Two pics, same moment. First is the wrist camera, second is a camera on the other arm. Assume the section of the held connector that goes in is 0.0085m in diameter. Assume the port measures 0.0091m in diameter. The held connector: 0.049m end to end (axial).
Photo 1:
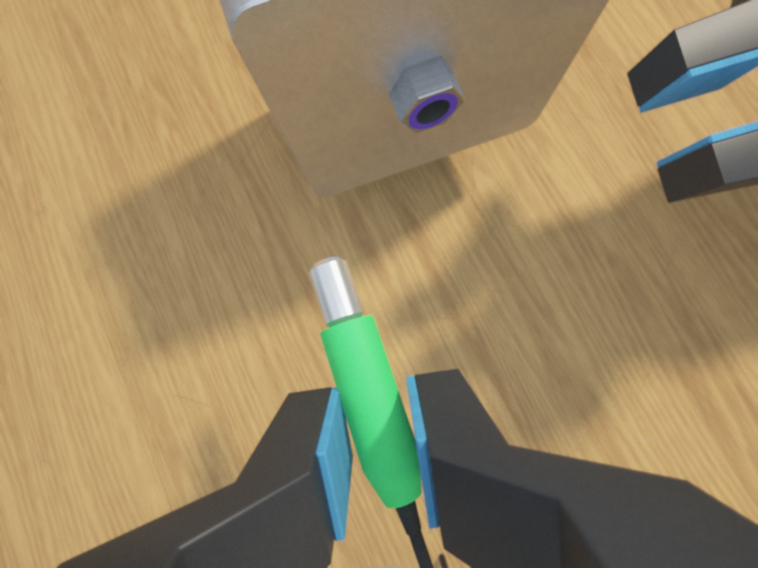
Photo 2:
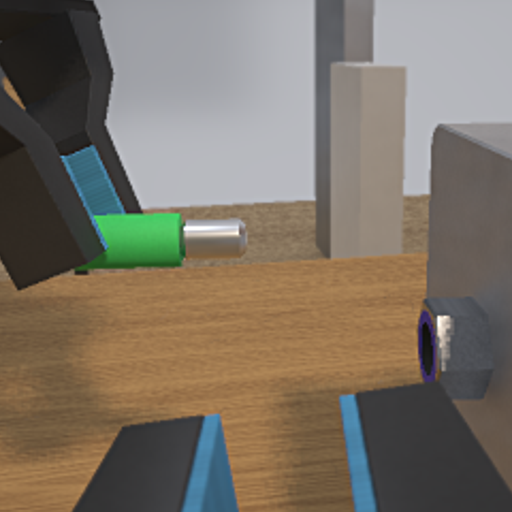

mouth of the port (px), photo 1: (433, 112)
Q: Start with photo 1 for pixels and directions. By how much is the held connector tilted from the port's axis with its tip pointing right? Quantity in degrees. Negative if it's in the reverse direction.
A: 0
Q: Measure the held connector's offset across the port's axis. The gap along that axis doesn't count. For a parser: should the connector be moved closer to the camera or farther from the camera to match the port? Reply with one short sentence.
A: It should be moved farther from the camera.
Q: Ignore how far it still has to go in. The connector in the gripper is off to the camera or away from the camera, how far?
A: To the camera, 14.8 mm.
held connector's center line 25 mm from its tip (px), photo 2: (129, 241)
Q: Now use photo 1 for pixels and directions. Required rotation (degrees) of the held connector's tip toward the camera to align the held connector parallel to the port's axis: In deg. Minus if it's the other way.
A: 0
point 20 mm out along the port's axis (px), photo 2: (311, 352)
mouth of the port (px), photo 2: (426, 348)
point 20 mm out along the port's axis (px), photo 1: (461, 181)
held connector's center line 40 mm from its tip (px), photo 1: (387, 450)
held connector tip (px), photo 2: (245, 238)
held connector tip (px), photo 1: (326, 262)
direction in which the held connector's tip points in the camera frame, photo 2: [1.00, -0.02, 0.05]
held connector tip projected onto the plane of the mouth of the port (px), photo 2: (389, 235)
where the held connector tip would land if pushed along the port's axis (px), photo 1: (284, 136)
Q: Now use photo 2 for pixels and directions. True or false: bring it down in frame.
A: True
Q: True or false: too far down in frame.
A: False
